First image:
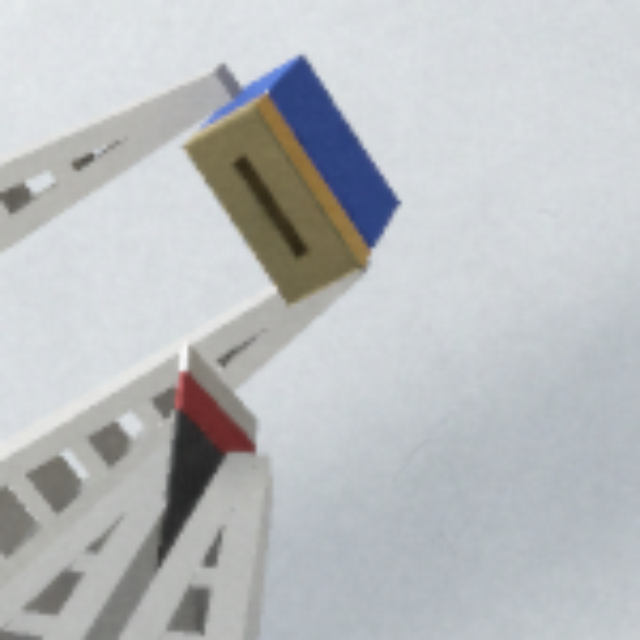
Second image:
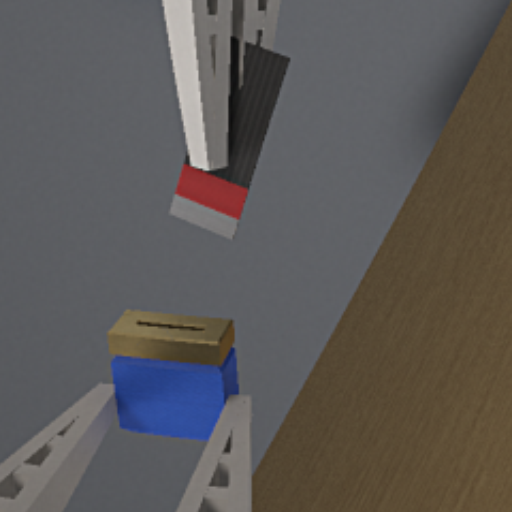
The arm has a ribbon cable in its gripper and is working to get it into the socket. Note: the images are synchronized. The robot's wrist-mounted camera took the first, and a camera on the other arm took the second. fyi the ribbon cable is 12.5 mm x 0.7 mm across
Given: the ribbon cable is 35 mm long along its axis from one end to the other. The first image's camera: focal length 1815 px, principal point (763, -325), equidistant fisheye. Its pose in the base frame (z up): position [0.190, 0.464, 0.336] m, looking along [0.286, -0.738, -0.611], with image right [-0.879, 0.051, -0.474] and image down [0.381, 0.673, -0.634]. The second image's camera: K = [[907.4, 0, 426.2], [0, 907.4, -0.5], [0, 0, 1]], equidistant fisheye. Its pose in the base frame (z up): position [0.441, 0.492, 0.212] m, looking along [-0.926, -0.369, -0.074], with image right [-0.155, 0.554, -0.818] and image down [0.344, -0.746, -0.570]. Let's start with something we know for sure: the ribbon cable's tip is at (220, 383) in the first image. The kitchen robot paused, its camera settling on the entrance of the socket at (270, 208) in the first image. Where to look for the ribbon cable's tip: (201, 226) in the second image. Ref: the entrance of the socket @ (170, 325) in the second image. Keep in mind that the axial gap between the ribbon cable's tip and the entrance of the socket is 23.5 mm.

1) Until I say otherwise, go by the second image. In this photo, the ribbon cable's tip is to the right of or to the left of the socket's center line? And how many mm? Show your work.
Leading end at (201, 226), socket at (170, 325)
Gap along the axis ≈ 23.5 mm
Pushed straight in, it lands at (209, 342)
Its miss has a component of 37.4 px to the right
Scale that way ≈ 5.21 px/mm
Offset = 37.4 / 5.21 = 7.2 mm
Answer: Right, 7.2 mm
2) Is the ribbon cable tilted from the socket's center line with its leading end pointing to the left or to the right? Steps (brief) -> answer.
Leading end at (201, 226)
30 mm back along its center line: (248, 70)
If it were straight, that would be at (193, 60)
The difference has a component of 53.9 px to the right
At about 5.8 px/mm, that's 53.9 / 5.8 = 9.3 mm
Its tail end leans asin(9.3 / 30) = 18° that way, so its leading end points to the left
Answer: Left
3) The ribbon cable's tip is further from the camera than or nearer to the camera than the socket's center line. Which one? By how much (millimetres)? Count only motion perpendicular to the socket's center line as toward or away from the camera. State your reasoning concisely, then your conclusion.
The second image: leading end at (201, 226), socket at (170, 325)
The first image: leading end at (220, 383), socket at (270, 208)
Let g be the gap along the axis, d the offset away from the second image's camera, and s the offset to the right in the second image
s ≈ 7.2 mm
In the second image it looks 17.4 mm out along the axis: 0.9 g + 0.43 d - 0.01 s = 17.4
In the first image it looks 18.3 mm out along the axis: 0.44 g - 0.9 d + 0.04 s = 18.3
Solving: g = 23.5 mm, d = -8.5 mm
Answer: Nearer, 8.5 mm
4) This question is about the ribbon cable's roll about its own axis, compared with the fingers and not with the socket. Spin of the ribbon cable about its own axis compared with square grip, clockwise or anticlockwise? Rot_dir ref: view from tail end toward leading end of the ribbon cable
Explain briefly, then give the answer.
Across its leading end, its midline runs from (170, 213) to (233, 239)
Square in the fingers, that would run from (179, 210) to (224, 242)
So it's rolled about 28° anticlockwise
Answer: Anticlockwise
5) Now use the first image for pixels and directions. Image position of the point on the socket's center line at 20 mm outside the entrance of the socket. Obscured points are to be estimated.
(221, 274)
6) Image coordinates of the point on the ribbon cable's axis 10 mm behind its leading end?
(214, 447)
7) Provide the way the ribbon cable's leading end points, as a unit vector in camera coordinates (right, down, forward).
[-0.17, -0.33, 0.93]
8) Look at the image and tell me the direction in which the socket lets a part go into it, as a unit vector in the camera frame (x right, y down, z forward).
[0.01, -0.07, 1.00]
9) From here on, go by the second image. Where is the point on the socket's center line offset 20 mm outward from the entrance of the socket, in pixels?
(162, 230)
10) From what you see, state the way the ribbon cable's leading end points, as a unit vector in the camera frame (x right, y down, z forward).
[-0.33, 0.94, 0.09]
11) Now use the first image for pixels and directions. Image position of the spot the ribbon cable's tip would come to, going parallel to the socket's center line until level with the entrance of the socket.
(277, 297)
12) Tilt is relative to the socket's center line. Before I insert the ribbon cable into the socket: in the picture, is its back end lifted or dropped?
Dropped
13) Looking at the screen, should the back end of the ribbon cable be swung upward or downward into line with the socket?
upward
